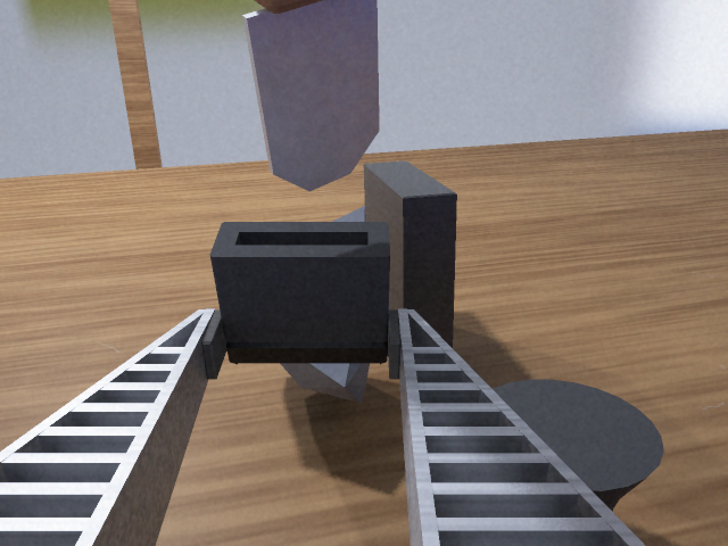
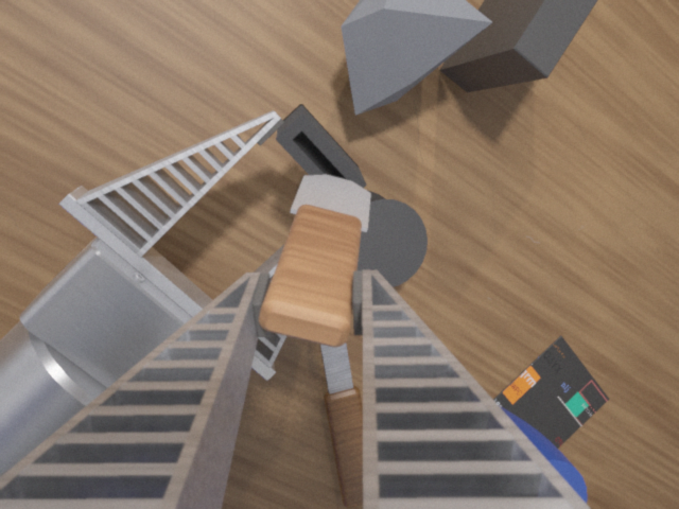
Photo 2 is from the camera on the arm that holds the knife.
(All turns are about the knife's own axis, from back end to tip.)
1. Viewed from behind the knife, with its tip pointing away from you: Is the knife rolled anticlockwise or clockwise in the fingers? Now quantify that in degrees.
16° clockwise

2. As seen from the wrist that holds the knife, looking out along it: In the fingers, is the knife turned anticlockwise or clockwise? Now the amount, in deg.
16° clockwise

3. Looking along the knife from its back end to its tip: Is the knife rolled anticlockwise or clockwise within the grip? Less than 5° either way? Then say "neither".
clockwise
